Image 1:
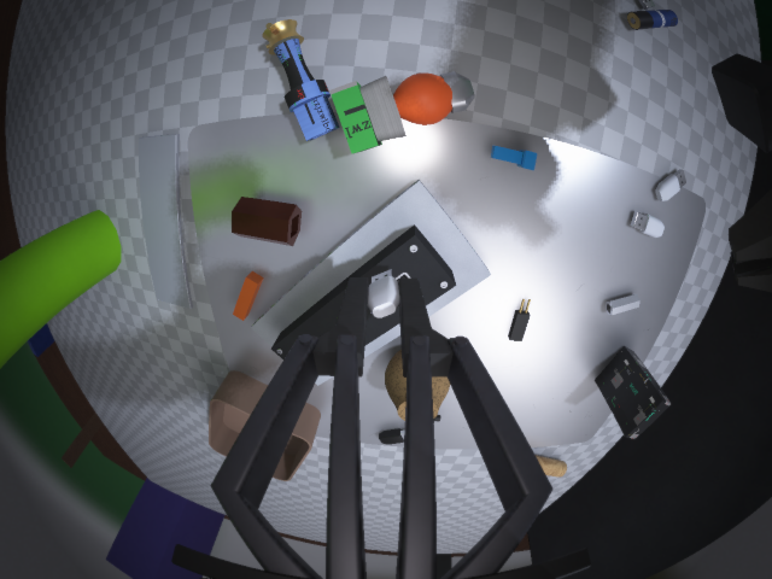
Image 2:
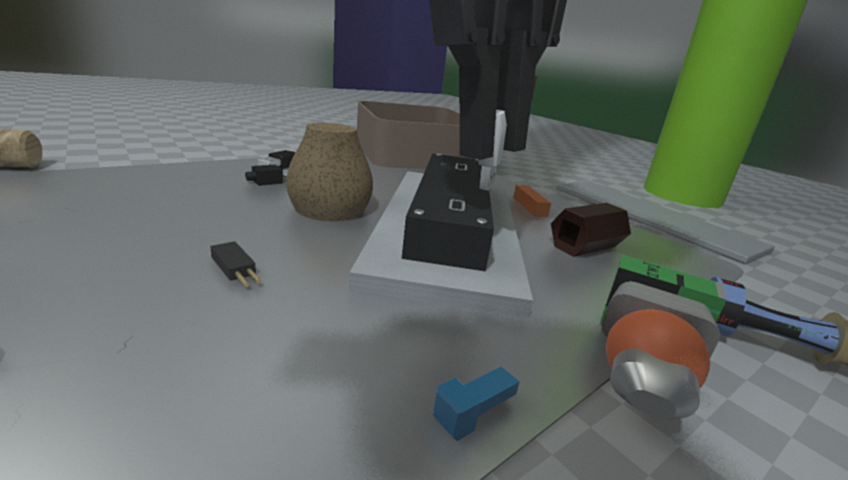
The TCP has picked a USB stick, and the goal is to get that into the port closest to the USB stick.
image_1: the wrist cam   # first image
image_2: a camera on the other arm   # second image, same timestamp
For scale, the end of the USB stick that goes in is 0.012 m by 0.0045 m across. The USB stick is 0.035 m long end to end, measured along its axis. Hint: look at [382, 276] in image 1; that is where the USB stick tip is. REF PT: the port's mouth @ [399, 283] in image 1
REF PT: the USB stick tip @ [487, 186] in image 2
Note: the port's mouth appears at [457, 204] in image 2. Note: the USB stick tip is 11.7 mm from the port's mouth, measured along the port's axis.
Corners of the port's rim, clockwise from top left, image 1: [388, 285], [404, 273], [410, 280], [393, 292]
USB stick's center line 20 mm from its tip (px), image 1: [383, 293]
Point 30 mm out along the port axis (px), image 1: [397, 309]
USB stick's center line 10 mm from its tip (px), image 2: [489, 166]
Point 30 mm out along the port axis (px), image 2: [466, 145]
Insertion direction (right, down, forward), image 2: [-0.11, 0.91, 0.41]
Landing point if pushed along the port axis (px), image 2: [482, 208]
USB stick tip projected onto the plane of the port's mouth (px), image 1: [384, 267]
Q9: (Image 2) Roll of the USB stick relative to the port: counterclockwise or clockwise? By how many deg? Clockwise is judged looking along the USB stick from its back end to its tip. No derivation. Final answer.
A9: 17.0 degrees clockwise
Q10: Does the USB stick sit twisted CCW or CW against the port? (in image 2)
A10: It sits twisted 17.0° CW.
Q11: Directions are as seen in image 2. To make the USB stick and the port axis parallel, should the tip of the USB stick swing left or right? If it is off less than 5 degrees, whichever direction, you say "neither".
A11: neither
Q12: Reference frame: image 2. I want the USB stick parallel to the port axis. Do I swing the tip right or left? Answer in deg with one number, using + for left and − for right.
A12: 3.2
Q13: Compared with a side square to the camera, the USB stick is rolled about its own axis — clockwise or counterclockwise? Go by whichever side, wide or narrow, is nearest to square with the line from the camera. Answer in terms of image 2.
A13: Clockwise
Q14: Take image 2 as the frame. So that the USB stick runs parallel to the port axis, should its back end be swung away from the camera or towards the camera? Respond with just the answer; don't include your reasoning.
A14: Away
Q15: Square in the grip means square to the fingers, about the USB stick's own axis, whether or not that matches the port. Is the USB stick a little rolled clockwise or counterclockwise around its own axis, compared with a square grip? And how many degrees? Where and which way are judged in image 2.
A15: 24.5 degrees counterclockwise
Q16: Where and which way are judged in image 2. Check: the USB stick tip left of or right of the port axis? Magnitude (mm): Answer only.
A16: 13.0 mm right
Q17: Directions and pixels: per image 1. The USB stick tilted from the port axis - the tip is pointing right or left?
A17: Left
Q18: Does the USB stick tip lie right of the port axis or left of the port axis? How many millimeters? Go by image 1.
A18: 9.7 mm left
